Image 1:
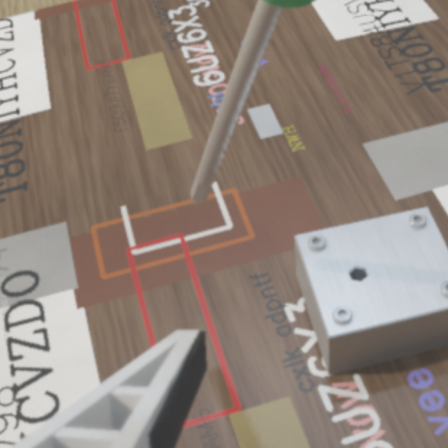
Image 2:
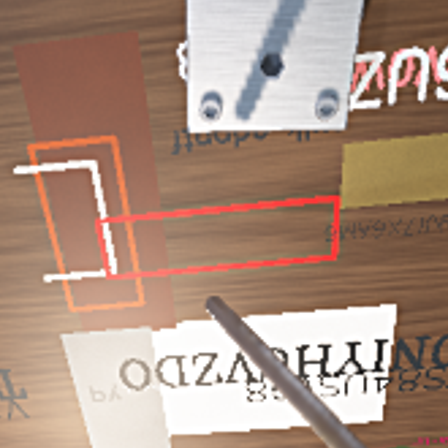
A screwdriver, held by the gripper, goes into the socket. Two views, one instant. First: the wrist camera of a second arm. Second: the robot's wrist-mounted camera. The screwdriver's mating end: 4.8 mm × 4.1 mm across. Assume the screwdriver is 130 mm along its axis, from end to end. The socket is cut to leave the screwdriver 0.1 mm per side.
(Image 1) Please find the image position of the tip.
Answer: (198, 196)

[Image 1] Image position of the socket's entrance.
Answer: (358, 273)

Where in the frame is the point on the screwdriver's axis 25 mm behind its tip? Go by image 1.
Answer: (216, 147)

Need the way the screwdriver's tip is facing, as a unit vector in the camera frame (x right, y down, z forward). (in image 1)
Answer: [-0.31, 0.48, 0.82]

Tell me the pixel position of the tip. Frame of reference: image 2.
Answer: (213, 304)

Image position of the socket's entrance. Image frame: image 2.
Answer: (272, 66)

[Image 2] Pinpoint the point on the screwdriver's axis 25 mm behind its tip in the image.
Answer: (250, 344)

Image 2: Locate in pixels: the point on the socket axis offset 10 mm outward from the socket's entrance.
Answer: (274, 86)

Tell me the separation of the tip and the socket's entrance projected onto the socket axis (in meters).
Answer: 0.0305 m

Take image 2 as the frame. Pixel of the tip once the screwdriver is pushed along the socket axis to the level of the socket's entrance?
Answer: (211, 235)

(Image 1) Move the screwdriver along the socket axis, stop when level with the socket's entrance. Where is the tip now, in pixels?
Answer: (212, 268)

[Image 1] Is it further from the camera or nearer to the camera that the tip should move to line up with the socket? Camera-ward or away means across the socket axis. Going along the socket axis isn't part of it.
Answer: Nearer

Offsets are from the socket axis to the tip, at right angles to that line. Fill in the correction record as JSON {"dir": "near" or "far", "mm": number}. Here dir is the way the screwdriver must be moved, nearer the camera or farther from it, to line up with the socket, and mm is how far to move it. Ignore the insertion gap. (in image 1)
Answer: {"dir": "near", "mm": 5.9}

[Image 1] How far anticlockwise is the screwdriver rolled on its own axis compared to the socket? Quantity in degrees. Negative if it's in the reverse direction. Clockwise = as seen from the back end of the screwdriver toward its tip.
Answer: 1

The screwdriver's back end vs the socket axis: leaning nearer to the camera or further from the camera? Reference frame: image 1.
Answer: Nearer

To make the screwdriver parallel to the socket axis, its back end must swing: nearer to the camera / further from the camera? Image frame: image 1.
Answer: Further

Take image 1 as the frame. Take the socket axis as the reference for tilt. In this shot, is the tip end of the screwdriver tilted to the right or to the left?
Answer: It's tilted to the left.

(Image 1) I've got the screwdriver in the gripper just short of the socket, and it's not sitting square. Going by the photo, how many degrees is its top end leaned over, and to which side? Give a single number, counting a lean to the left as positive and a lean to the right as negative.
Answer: -16°

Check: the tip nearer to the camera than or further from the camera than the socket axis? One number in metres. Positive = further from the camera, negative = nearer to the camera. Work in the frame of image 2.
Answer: 0.0386

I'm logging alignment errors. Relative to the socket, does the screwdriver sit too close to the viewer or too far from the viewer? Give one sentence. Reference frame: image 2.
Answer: It sits too far from the viewer.

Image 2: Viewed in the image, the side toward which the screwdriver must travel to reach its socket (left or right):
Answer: Right

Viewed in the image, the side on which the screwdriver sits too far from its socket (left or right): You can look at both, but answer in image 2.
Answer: Left
